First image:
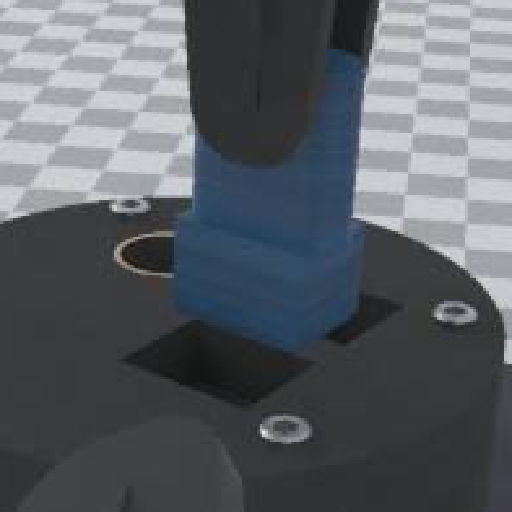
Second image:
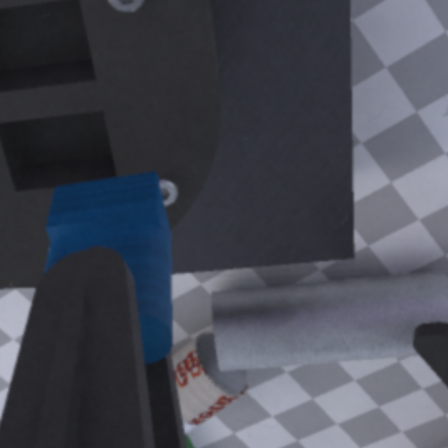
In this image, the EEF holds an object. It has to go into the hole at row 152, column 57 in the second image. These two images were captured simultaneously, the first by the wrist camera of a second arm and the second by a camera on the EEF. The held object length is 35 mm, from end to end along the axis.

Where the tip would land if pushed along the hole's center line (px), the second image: (118, 168)
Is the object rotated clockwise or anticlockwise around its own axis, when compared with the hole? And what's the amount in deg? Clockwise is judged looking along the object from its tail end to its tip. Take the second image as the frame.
2° anticlockwise
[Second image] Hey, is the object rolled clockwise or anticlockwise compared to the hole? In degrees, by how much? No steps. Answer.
2° anticlockwise
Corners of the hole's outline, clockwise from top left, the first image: (119, 360), (195, 318), (317, 363), (245, 409)
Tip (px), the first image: (265, 314)
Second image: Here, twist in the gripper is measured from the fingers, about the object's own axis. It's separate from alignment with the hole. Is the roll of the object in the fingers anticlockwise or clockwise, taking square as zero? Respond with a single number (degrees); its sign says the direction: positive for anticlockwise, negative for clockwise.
-10
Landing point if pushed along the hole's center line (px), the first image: (262, 402)
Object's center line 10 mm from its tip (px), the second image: (110, 240)
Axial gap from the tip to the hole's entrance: 13.4 mm
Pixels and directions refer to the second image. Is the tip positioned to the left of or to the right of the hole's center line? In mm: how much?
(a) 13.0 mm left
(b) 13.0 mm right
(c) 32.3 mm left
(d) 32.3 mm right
b
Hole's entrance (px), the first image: (219, 361)
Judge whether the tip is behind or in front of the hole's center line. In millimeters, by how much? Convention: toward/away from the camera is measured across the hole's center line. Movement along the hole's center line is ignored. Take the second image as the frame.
1.2 mm behind
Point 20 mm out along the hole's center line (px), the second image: (42, 211)
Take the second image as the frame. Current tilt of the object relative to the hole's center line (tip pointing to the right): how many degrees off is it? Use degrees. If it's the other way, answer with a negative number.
-1
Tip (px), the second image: (113, 207)
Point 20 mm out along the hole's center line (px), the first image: (220, 231)
